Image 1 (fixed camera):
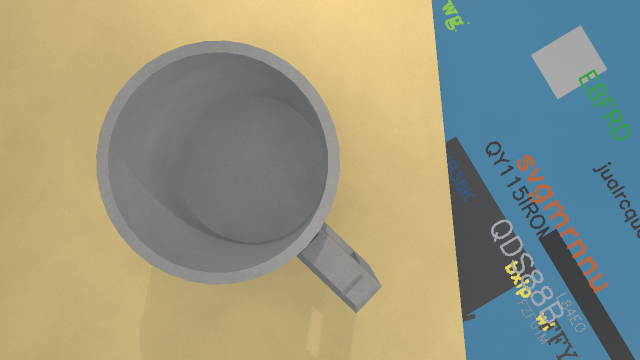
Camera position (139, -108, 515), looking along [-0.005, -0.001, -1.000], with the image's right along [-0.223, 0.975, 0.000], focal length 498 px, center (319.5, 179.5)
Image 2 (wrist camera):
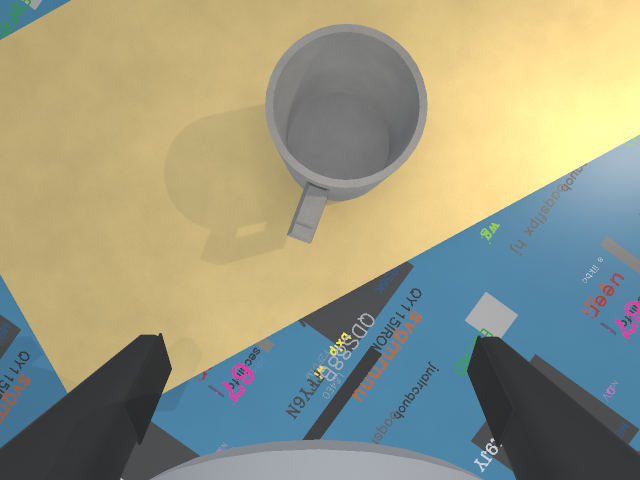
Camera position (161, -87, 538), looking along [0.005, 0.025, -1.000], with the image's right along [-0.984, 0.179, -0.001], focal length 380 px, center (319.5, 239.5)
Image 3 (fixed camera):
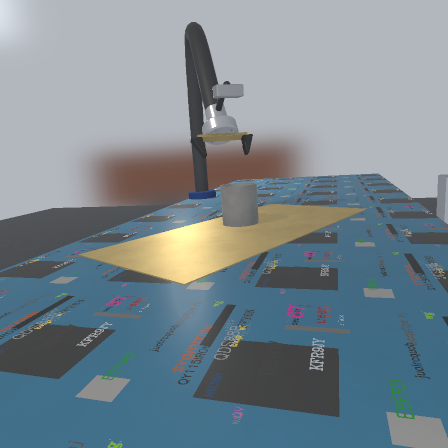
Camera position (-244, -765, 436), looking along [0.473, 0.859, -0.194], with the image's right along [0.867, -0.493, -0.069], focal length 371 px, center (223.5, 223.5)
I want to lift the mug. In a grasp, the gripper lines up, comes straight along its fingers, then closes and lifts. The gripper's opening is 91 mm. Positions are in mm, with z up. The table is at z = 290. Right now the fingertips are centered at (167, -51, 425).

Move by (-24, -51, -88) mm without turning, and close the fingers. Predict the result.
It's held firmly, and lifts cleanly.

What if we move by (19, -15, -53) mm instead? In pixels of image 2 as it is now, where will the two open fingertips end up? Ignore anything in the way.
(167, 286) and (375, 287)

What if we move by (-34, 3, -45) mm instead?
(292, 310) and (511, 311)

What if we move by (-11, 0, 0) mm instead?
(202, 344) and (507, 346)
